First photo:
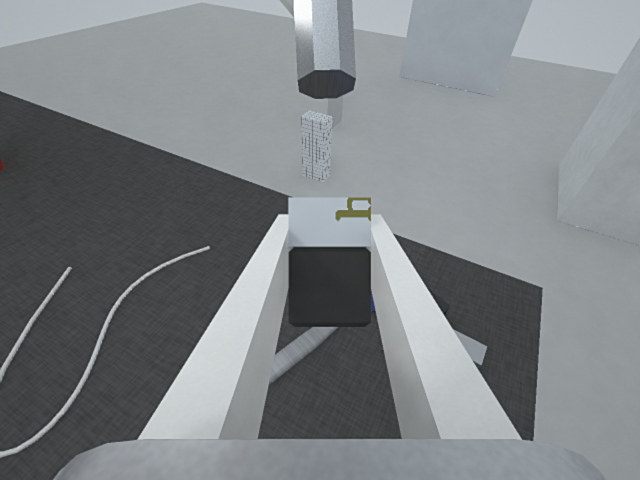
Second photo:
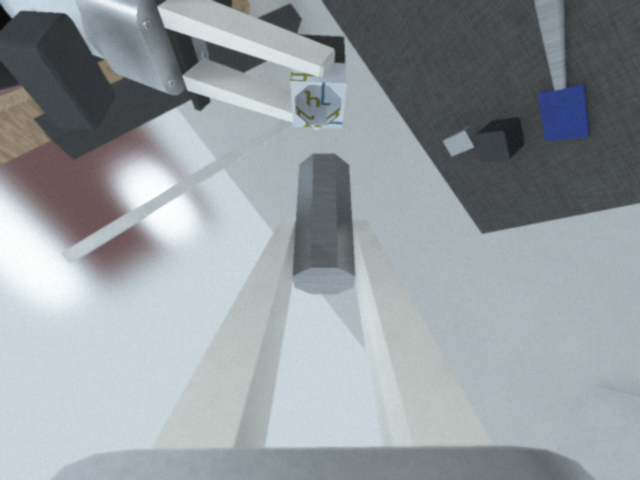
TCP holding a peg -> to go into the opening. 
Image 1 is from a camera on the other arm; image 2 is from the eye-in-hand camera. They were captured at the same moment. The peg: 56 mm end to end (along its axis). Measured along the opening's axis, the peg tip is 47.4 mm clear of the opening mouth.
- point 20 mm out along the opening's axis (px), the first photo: (329, 151)
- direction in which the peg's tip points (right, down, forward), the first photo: [0.05, 1.00, -0.02]
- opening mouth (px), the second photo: (318, 106)
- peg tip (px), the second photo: (324, 172)
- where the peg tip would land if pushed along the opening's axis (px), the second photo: (324, 104)
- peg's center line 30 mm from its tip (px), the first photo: (322, 11)
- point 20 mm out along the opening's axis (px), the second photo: (317, 132)
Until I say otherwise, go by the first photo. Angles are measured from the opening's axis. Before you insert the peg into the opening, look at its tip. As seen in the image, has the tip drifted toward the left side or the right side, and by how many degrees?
The right side, 2.8 degrees
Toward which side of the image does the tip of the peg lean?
Right
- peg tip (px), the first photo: (326, 85)
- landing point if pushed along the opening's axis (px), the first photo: (326, 204)
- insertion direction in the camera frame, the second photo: [0.00, -0.87, 0.50]
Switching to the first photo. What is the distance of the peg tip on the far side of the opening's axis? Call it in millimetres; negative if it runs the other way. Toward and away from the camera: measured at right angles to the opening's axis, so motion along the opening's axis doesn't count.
3.4
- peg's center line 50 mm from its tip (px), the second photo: (324, 268)
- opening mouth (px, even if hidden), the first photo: (329, 203)
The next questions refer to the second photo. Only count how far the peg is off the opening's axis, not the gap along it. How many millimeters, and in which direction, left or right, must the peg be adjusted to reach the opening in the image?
3.4 mm, left
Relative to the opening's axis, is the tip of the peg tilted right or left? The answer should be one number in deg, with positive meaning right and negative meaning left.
-0.1
